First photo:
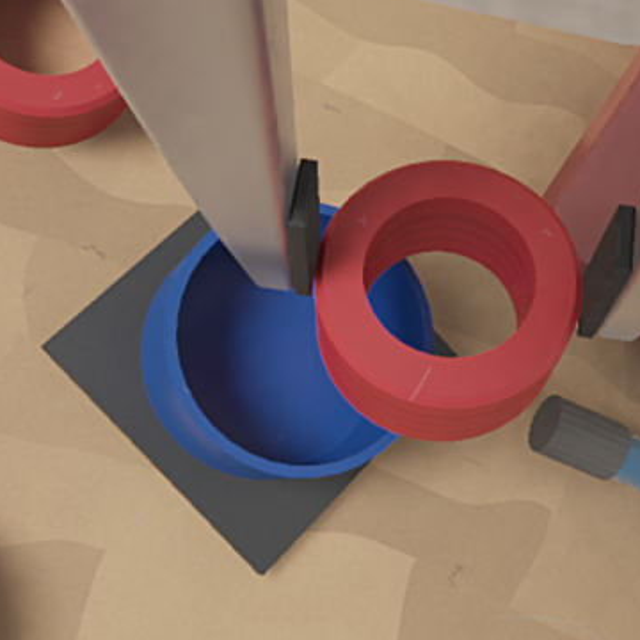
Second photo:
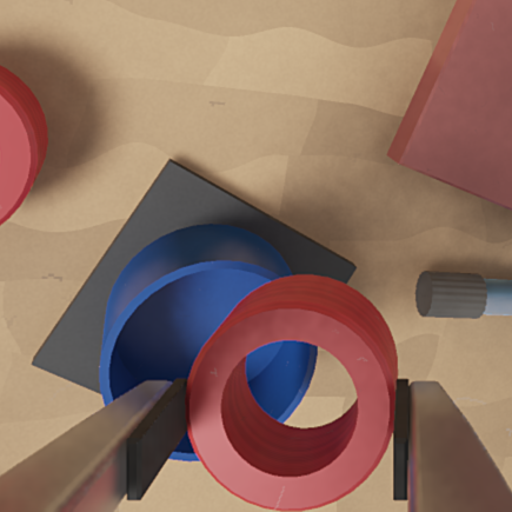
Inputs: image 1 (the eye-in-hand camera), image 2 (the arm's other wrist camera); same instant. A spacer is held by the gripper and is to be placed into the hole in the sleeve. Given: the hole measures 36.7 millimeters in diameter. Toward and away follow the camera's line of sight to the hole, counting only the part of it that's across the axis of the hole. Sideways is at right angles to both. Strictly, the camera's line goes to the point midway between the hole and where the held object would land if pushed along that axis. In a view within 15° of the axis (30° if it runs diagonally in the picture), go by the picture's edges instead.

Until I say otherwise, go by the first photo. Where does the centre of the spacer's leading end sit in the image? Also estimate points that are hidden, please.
[438, 323]
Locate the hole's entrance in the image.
[305, 335]
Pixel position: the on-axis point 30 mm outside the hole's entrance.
[376, 301]
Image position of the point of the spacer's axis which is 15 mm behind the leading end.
[448, 281]
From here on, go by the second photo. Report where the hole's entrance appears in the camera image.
[213, 362]
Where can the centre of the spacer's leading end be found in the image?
[305, 367]
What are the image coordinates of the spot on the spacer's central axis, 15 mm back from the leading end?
[291, 403]
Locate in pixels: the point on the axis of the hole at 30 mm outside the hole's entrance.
[231, 458]
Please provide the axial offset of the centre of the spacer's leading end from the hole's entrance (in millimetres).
13 mm
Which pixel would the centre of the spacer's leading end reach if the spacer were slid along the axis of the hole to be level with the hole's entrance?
[291, 334]
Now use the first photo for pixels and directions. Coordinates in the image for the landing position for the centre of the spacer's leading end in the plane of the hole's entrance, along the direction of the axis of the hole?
[403, 336]
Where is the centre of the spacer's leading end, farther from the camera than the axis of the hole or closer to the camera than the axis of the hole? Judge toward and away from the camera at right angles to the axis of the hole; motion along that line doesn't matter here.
farther
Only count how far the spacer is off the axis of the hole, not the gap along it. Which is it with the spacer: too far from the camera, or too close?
Too far from the camera, 14 mm.
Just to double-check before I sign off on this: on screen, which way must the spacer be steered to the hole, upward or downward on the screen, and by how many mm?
Upward, 6 mm
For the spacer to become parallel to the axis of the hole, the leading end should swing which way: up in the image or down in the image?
up
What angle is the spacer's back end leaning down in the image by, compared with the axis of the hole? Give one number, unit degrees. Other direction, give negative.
-18
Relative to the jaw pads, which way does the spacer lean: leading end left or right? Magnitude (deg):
0 degrees
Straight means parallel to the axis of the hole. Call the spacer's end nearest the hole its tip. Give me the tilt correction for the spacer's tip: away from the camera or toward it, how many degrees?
Toward the camera, 12°
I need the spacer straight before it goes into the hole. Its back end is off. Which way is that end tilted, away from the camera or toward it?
Toward the camera.
